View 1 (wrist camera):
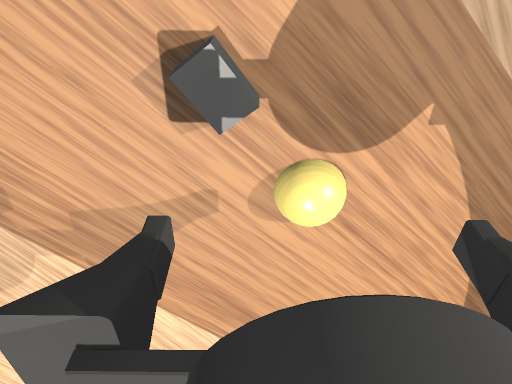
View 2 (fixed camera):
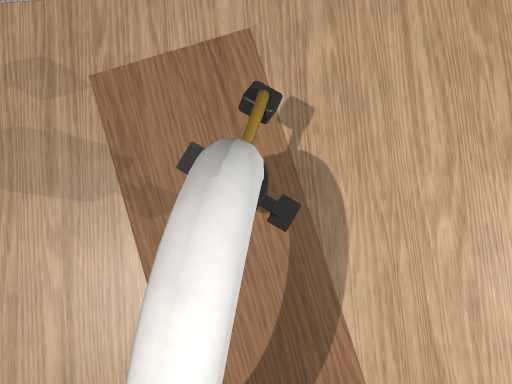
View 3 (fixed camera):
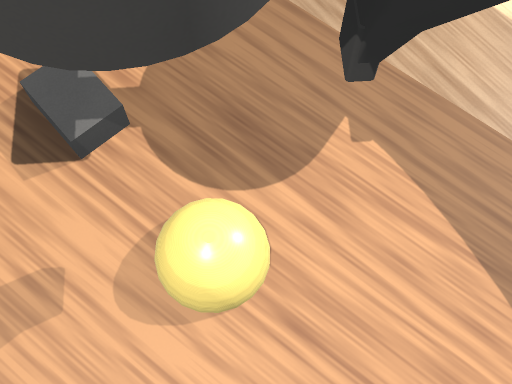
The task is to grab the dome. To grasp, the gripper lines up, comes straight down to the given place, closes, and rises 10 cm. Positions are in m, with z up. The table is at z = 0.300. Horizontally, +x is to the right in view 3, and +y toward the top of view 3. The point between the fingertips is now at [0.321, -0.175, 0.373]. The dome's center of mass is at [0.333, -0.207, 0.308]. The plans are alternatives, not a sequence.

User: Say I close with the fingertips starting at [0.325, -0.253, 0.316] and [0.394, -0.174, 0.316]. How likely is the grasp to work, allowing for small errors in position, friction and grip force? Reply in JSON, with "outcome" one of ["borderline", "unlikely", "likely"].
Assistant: {"outcome": "unlikely"}

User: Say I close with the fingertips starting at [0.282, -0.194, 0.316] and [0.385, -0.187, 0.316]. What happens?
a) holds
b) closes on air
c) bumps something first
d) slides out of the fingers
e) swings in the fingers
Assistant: d

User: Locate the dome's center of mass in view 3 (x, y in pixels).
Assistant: [211, 249]
